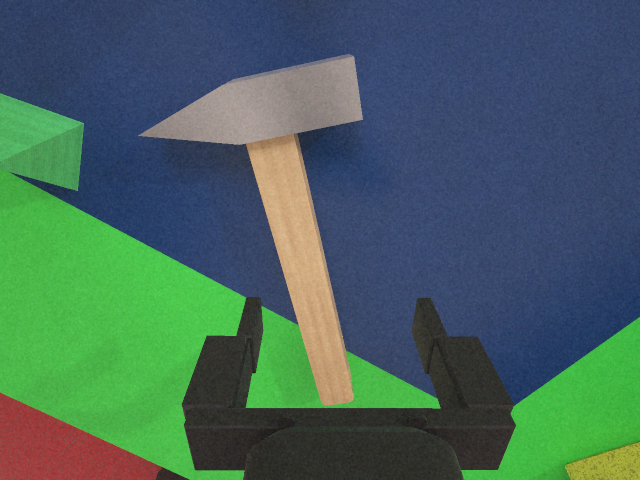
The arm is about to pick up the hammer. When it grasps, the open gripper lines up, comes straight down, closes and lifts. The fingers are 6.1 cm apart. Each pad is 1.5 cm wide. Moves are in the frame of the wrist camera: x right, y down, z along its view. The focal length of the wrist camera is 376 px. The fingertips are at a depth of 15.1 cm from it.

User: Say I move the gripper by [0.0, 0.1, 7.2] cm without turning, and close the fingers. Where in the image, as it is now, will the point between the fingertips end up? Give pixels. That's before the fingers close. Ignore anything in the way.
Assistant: [332, 291]

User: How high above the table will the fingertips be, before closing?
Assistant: 0.8 cm

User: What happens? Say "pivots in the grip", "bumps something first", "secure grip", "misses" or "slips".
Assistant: pivots in the grip
